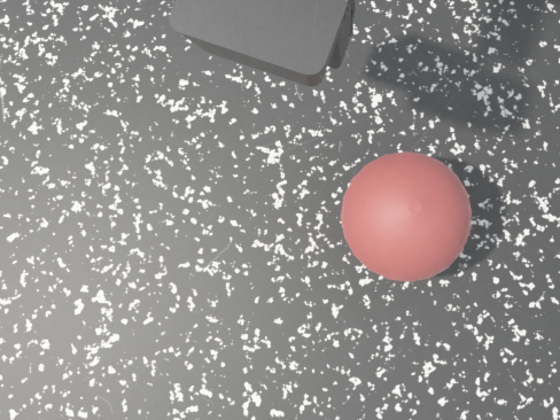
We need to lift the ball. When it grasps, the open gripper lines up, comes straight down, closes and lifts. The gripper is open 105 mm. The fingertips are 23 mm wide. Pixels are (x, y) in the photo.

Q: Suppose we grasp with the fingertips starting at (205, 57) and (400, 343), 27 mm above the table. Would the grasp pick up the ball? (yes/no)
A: no
